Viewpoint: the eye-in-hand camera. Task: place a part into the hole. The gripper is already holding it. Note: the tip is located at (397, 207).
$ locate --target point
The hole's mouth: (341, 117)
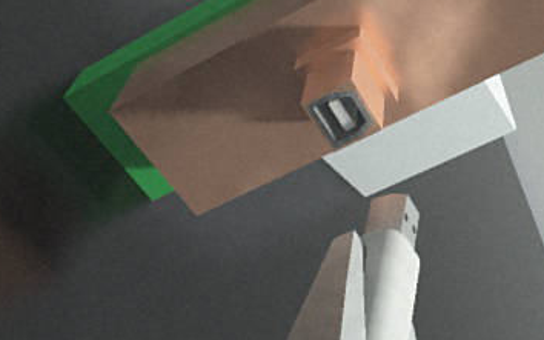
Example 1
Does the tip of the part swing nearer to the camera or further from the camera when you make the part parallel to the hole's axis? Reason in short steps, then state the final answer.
Tip at (397, 207)
30 mm back along its center line: (375, 325)
If it were straight, that would be at (393, 306)
The difference has a component of 22.6 px further from the camera
At about 4.28 px/mm, that's 22.6 / 4.28 = 5.3 mm
Its tail end leans asin(5.3 / 30) = 10° that way, so its tip points nearer to the camera
Final answer: Further

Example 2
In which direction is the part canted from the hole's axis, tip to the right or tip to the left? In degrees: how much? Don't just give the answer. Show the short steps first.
Tip at (397, 207)
30 mm back along its center line: (375, 325)
If it were straight, that would be at (393, 306)
The difference has a component of 15.3 px to the left
At about 5.75 px/mm, that's 15.3 / 5.75 = 2.7 mm
Its tail end leans asin(2.7 / 30) = 5° that way, so its tip points to the right
Final answer: 5° right

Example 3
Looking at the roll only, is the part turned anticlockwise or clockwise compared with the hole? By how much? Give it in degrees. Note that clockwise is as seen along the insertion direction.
3° clockwise

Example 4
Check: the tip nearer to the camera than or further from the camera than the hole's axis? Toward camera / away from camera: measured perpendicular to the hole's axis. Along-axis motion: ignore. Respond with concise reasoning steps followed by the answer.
Tip at (397, 207), hole at (341, 117)
Gap along the axis ≈ 3.6 mm
Pushed straight in, it lands at (397, 197)
Its miss has a component of 74.2 px further from the camera
Scale that way ≈ 4.42 px/mm
Offset = 74.2 / 4.42 = 16.8 mm
Final answer: Further

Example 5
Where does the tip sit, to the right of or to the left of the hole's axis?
Right

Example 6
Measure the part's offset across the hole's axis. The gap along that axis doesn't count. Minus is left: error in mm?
12.2 mm

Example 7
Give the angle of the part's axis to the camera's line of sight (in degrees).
44

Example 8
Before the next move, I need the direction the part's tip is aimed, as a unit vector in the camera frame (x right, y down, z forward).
[0.11, -0.76, 0.65]

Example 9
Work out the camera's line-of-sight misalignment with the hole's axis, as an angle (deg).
29

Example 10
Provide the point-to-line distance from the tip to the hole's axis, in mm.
20.8
